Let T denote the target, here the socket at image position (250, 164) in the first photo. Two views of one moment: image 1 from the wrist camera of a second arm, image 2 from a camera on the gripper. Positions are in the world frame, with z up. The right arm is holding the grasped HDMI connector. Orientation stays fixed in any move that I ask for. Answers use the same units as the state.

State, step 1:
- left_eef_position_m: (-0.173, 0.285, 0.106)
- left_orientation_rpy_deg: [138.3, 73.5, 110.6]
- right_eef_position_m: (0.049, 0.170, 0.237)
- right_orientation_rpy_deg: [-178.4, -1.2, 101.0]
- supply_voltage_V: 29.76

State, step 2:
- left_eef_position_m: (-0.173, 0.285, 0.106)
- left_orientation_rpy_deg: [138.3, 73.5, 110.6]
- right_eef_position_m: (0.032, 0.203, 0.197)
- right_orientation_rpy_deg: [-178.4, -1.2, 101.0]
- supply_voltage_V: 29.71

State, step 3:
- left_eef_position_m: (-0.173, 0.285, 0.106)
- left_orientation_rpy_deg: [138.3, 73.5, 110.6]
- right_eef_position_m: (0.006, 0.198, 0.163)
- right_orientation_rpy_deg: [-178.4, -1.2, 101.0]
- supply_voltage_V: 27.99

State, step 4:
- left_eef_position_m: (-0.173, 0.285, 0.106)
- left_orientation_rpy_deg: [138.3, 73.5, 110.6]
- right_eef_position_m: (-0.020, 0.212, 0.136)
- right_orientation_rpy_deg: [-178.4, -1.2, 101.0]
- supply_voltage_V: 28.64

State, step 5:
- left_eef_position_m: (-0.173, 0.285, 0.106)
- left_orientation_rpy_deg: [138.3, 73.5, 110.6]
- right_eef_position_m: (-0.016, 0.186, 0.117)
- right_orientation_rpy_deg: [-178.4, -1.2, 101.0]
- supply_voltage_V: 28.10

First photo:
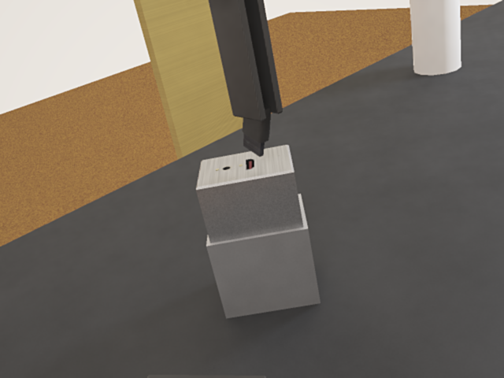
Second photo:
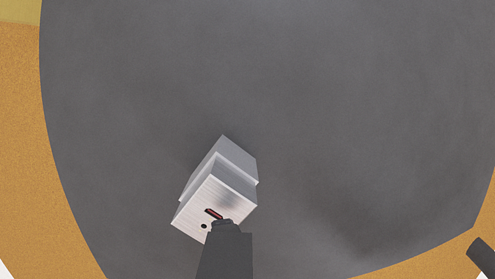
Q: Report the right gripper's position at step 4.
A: (-0.020, 0.212, 0.136)
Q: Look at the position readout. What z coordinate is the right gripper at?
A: 0.117
